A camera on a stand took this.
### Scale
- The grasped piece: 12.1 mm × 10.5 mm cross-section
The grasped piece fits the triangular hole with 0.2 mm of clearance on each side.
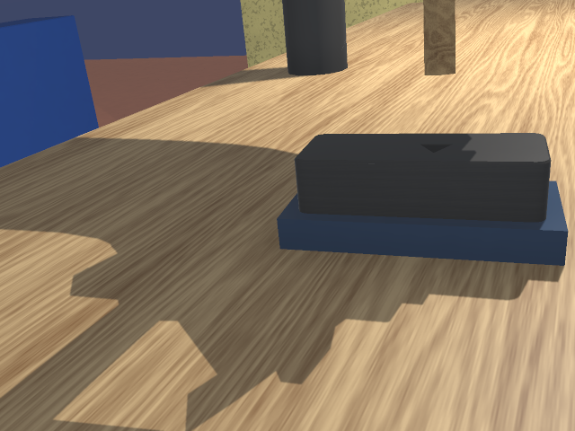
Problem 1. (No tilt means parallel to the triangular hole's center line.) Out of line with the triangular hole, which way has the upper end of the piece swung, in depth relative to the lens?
Away from the lens

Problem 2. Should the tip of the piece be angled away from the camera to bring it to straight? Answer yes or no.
yes

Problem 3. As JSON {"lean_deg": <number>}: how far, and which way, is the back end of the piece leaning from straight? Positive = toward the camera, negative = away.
{"lean_deg": -9}

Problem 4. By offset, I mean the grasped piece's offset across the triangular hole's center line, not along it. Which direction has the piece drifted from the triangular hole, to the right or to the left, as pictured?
It has drifted to the right.

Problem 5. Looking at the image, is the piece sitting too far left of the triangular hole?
No

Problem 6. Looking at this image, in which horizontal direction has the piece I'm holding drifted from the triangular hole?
To the right.
